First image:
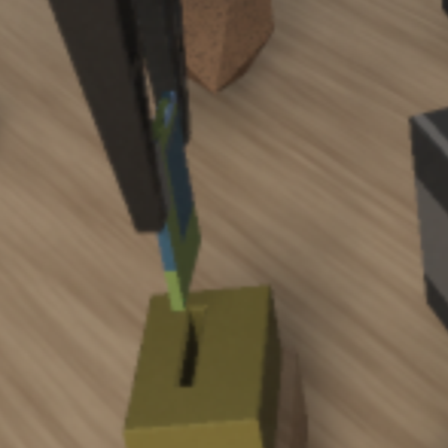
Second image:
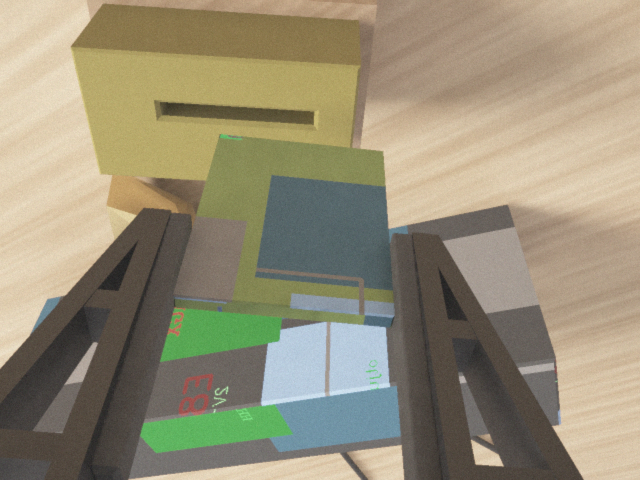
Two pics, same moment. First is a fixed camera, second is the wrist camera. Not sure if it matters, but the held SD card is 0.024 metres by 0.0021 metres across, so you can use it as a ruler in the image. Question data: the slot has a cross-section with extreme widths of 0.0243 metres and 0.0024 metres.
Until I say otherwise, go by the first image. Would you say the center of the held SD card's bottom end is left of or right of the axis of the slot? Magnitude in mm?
Right, 1.7 mm
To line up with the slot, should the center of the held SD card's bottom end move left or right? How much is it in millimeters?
Left, 1.7 mm
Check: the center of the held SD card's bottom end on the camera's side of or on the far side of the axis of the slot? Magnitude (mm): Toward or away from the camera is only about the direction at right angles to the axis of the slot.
Far side, 10.5 mm
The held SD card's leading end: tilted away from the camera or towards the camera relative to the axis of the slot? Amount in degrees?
0 degrees
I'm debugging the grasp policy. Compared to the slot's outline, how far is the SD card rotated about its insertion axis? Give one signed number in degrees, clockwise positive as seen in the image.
3°
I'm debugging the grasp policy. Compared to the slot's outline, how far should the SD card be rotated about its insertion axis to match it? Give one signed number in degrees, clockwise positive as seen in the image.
-3°
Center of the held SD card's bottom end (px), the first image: (187, 275)
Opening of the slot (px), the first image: (191, 345)
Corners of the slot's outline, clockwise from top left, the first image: (190, 308), (203, 307), (191, 384), (178, 385)
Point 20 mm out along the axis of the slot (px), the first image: (173, 252)
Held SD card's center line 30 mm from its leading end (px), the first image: (159, 131)
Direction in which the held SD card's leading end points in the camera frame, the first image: [0.06, 0.82, 0.57]
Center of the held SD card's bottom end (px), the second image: (301, 147)
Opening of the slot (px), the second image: (236, 115)
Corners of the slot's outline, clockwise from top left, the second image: (158, 103), (314, 113), (313, 127), (160, 117)
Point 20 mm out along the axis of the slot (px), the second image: (217, 193)
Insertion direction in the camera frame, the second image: [0.03, -0.67, 0.74]
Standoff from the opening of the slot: 8.3 mm
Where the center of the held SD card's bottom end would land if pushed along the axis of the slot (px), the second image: (304, 118)
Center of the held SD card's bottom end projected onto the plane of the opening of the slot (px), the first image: (194, 312)
